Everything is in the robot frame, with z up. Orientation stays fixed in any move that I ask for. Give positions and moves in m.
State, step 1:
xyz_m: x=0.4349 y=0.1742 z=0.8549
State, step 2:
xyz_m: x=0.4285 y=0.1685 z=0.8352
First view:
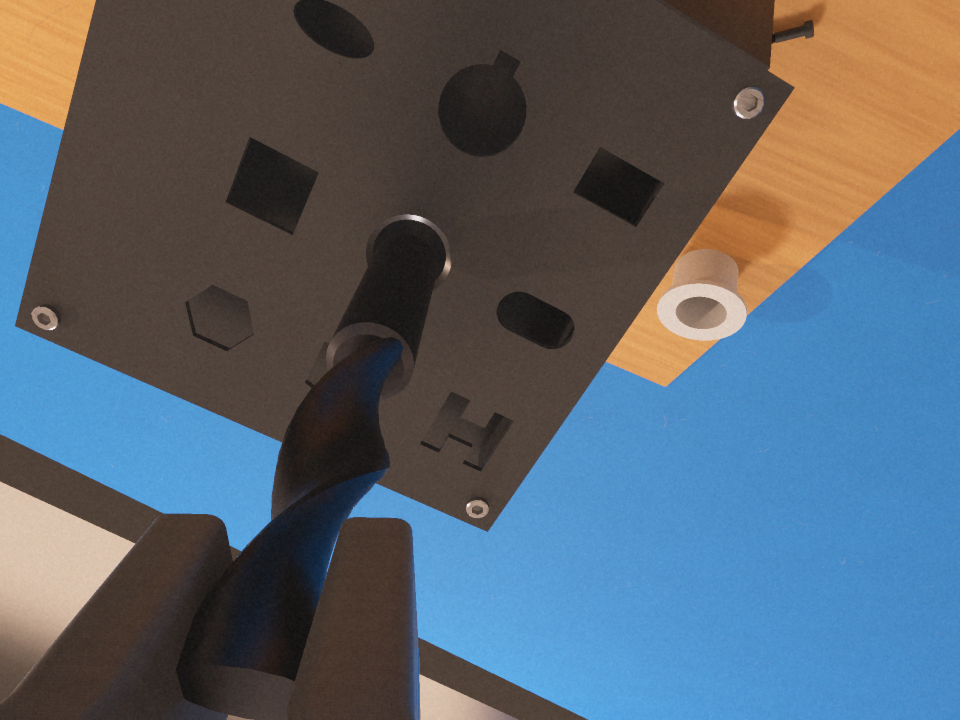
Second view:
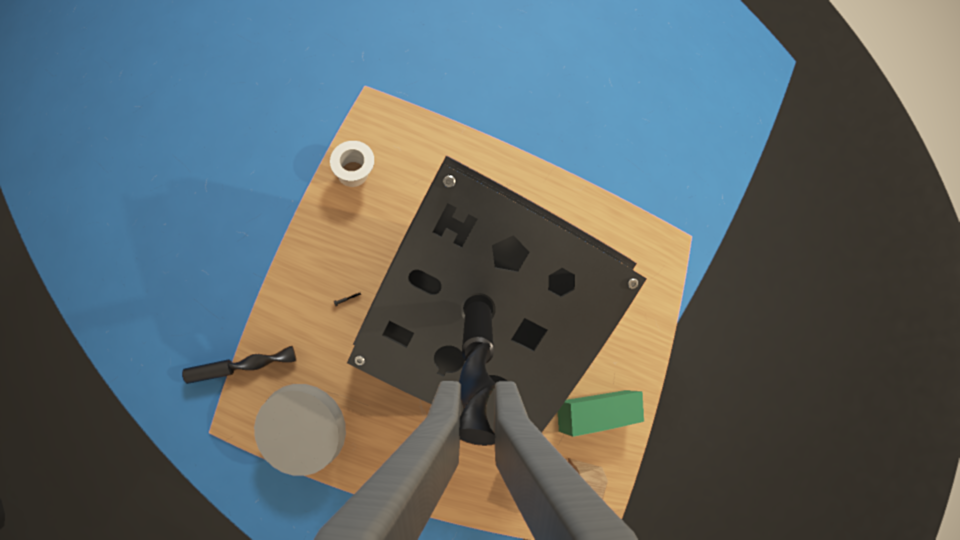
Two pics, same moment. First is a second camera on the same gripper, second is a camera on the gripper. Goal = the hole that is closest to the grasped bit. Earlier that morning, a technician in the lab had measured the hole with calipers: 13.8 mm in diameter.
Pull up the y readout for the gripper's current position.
0.1685
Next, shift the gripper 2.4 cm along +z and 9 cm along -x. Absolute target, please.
x=0.3385 y=0.1685 z=0.8592
